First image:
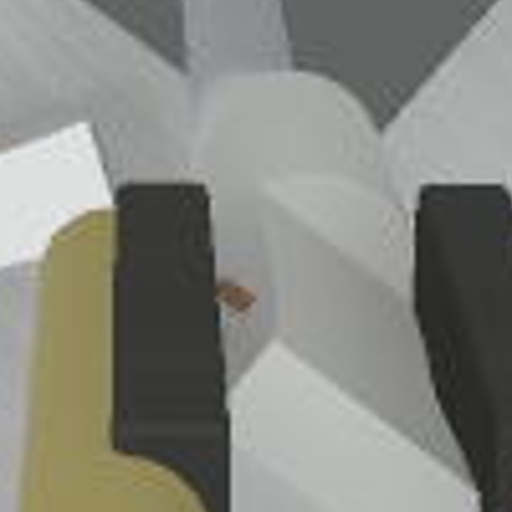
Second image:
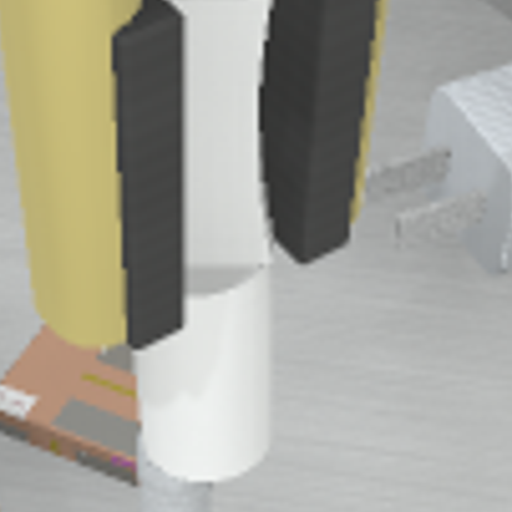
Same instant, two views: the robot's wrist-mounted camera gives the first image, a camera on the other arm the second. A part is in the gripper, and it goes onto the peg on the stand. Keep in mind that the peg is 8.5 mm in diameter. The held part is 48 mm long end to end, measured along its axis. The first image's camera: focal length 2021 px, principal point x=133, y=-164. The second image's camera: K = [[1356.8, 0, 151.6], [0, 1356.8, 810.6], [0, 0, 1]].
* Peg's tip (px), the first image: x=248, y=124
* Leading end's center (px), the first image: x=285, y=161
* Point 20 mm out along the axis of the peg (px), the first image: x=266, y=239
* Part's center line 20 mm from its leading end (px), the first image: x=306, y=259
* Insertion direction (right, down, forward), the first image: [0.00, -0.24, 0.97]
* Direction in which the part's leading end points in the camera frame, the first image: [0.01, -0.16, 0.99]
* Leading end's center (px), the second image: x=207, y=436
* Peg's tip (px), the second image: x=174, y=442
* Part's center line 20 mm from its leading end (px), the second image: x=198, y=282
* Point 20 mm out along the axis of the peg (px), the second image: x=172, y=299
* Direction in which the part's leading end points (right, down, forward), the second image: [0.08, 0.51, 0.85]
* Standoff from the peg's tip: 1.4 mm
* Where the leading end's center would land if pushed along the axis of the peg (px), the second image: x=207, y=445
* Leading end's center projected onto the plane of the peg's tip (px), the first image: x=284, y=153

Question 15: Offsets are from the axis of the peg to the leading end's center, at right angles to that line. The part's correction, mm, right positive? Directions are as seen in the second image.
-3.6 mm

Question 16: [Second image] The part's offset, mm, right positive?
3.6 mm

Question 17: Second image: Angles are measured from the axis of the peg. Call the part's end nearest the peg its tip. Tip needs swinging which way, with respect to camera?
Away from the camera.

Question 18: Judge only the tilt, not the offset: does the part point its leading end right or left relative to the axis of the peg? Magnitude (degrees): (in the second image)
3.1° right

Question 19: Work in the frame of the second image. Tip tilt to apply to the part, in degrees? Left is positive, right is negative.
+3.1°
